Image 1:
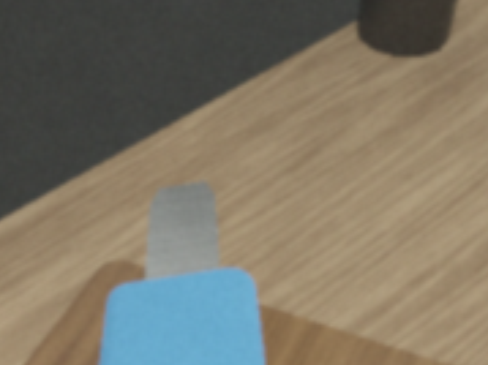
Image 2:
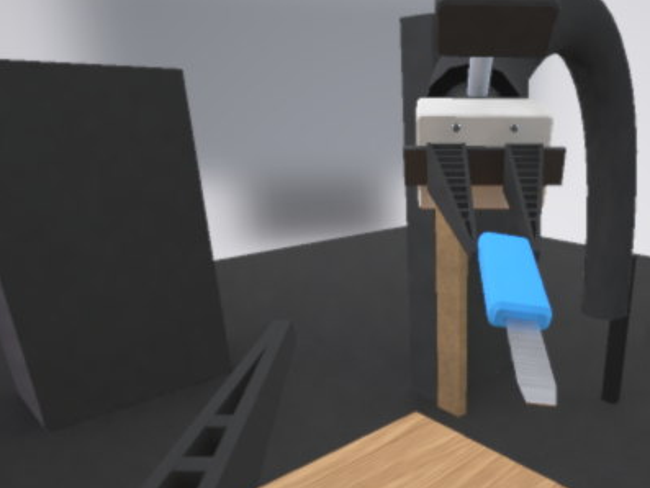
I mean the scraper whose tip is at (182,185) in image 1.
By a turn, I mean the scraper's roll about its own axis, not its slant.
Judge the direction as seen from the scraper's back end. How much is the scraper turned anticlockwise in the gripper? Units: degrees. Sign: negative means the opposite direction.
9

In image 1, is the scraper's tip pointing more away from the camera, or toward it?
Away

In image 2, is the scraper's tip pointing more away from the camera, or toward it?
Toward
